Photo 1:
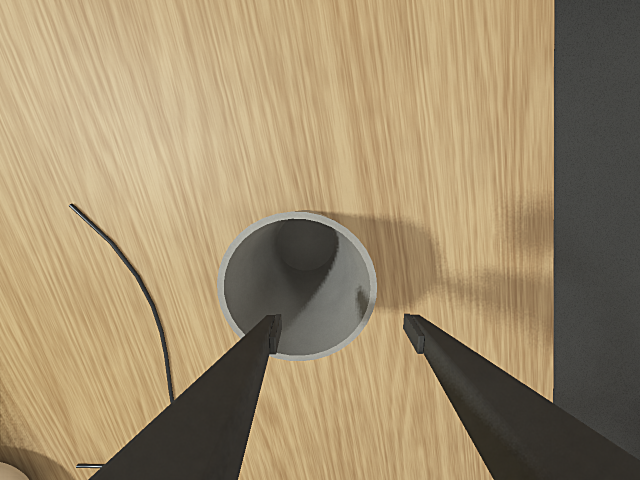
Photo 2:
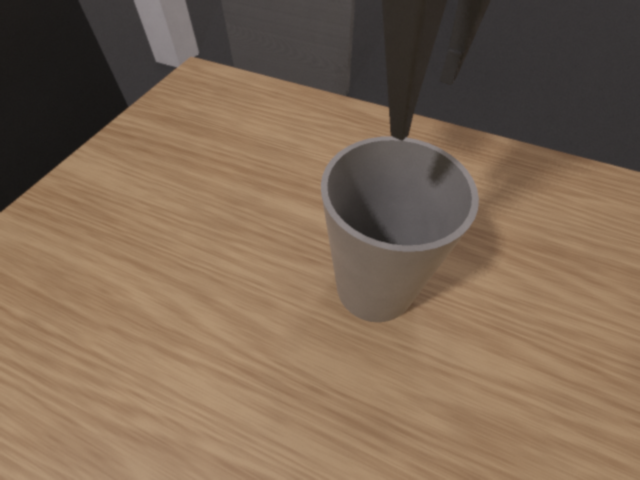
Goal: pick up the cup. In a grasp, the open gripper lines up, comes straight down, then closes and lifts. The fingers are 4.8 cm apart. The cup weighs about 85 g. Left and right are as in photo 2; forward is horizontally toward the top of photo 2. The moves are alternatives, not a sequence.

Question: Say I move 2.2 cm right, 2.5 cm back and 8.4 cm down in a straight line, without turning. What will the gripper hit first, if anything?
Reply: The cup

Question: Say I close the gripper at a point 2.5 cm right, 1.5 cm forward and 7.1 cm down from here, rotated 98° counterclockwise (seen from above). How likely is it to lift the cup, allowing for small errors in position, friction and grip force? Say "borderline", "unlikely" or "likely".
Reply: unlikely

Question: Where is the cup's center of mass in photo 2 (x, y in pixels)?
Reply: (384, 248)

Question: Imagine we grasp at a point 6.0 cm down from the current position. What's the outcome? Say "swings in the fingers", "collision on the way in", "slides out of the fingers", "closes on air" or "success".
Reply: success

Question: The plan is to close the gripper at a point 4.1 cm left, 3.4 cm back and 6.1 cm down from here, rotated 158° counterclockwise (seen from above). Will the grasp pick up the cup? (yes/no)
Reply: yes

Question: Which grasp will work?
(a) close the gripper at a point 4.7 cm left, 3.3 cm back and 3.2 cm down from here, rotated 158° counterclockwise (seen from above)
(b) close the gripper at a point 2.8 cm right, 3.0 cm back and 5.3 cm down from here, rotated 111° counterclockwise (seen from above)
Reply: (b)

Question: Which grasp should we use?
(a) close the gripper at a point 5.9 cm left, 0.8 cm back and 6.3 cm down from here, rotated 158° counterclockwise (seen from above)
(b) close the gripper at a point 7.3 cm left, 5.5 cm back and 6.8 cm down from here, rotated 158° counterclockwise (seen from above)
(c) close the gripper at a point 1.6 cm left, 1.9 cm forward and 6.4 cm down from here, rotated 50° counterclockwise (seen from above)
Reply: (c)

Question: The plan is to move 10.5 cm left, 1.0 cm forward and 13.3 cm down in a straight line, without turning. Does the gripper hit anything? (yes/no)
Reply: yes

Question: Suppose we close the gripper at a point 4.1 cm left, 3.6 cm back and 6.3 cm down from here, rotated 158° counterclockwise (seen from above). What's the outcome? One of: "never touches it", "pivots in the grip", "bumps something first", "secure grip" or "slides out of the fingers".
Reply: secure grip
